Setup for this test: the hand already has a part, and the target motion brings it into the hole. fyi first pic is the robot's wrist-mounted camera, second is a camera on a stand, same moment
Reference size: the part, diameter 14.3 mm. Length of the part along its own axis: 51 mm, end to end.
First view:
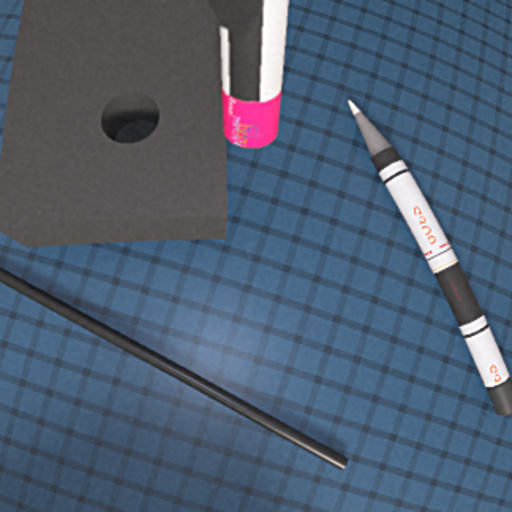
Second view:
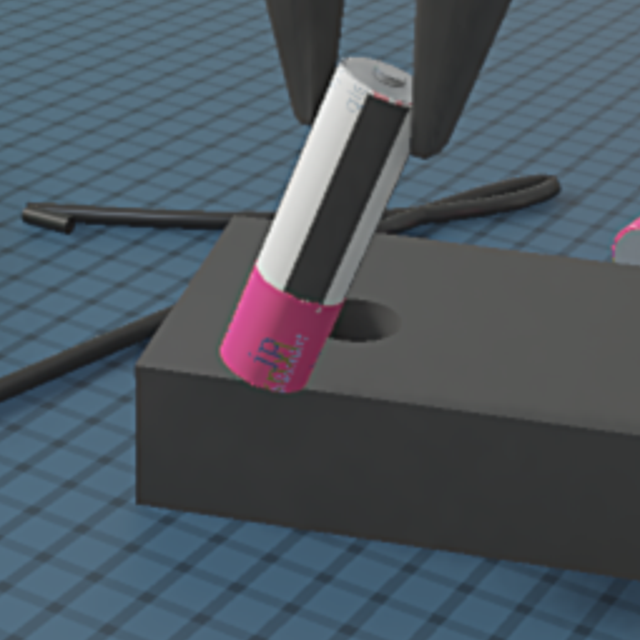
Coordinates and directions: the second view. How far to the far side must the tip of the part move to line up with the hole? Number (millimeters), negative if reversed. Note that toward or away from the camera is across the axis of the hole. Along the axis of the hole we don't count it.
31
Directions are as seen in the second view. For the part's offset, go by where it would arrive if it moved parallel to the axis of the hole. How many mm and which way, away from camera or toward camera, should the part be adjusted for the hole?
31 mm away from the camera.
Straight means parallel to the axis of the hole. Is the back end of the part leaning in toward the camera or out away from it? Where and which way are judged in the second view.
toward
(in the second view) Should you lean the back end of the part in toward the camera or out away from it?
away
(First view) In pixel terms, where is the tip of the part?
(250, 129)
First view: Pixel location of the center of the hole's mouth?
(130, 117)
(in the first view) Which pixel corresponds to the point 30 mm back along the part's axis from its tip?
(252, 39)
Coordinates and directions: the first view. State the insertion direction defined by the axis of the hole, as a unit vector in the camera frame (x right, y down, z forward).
[0.01, -0.04, 1.00]
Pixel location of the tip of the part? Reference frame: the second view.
(263, 366)
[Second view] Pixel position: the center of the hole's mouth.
(352, 319)
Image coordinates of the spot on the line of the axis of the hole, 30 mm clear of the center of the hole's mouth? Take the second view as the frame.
(363, 155)
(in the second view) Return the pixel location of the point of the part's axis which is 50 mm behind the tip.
(388, 79)
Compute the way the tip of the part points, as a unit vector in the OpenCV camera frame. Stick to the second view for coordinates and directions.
[-0.36, 0.79, 0.49]
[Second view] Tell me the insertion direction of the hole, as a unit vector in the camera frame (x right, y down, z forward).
[-0.04, 0.87, 0.49]
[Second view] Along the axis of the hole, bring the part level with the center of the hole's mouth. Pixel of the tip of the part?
(262, 402)
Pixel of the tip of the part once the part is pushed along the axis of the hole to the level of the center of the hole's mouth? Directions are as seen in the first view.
(249, 139)
